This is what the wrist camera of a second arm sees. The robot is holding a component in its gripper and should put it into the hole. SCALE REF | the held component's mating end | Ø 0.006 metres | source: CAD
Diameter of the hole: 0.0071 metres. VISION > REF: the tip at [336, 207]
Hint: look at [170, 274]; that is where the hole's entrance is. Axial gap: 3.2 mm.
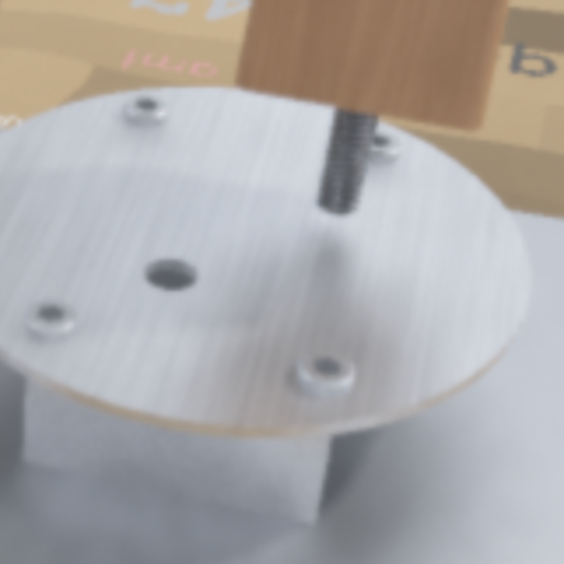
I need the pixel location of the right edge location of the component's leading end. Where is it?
[358, 210]

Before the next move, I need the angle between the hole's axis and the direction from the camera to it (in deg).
54

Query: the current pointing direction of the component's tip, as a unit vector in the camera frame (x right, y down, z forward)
[-0.05, 0.84, 0.53]

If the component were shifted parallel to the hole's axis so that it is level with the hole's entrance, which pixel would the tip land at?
[333, 227]

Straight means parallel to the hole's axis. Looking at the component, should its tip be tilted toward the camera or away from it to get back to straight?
away

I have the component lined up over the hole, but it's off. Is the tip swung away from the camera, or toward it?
Toward the camera.

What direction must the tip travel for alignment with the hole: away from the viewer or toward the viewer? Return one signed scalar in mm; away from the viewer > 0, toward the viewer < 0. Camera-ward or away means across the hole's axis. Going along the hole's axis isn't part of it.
-16

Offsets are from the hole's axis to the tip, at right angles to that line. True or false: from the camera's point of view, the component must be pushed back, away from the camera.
False

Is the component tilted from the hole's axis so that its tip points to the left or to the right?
Left

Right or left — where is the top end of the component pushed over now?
It is pushed over to the right.

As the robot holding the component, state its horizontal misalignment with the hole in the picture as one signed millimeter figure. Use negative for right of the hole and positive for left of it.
-20 mm

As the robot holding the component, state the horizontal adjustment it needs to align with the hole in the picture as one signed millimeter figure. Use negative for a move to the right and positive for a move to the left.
+20 mm

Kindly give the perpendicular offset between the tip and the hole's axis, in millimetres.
25
